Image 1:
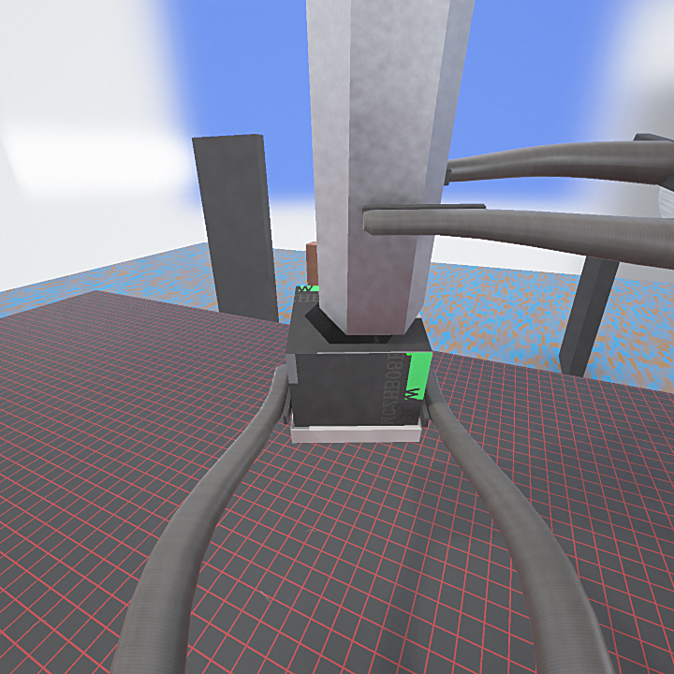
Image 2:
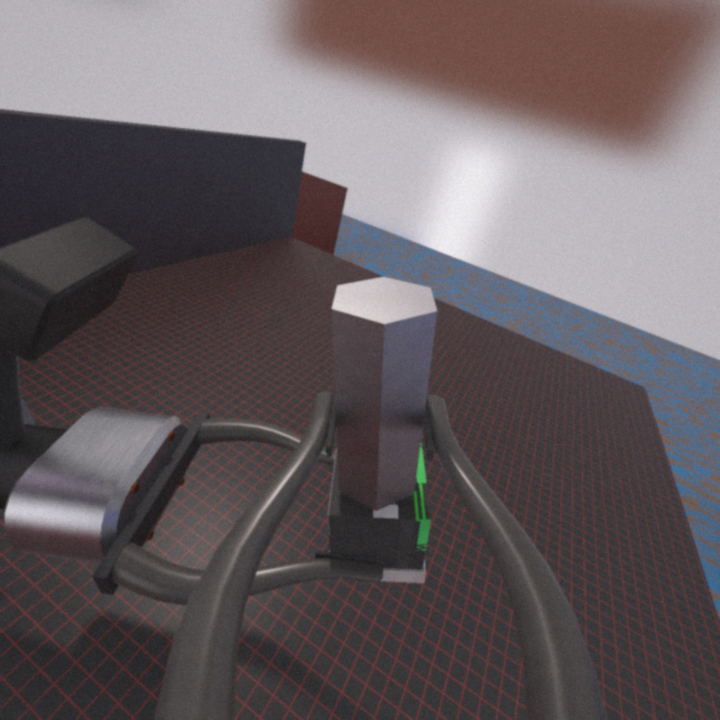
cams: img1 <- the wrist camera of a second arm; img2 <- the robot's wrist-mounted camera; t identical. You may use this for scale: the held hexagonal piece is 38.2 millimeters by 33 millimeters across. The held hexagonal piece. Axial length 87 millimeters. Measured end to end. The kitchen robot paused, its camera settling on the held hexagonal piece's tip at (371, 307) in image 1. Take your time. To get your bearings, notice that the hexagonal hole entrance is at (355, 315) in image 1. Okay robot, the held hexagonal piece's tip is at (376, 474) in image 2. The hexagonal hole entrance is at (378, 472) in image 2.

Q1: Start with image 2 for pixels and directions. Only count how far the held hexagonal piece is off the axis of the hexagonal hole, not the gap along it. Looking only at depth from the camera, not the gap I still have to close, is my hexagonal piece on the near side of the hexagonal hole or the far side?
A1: It's on the near side.

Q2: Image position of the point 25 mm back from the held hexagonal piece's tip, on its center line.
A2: (378, 434)

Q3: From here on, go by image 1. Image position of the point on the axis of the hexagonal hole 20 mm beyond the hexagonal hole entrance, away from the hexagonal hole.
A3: (357, 267)

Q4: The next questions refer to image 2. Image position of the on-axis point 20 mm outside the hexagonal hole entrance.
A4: (380, 441)

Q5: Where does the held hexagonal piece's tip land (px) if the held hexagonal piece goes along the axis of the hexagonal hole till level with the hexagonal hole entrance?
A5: (376, 481)

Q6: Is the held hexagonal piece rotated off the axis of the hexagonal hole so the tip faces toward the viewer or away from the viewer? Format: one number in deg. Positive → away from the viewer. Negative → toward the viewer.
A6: 0

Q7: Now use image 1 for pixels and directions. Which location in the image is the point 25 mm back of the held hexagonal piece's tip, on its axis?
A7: (375, 243)

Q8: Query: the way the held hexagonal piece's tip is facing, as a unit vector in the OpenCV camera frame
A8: [0.01, 0.78, 0.62]

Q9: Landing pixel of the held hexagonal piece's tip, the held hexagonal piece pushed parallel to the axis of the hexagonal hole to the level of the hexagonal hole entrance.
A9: (370, 316)

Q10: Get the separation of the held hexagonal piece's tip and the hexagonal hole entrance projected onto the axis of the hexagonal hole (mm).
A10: 4
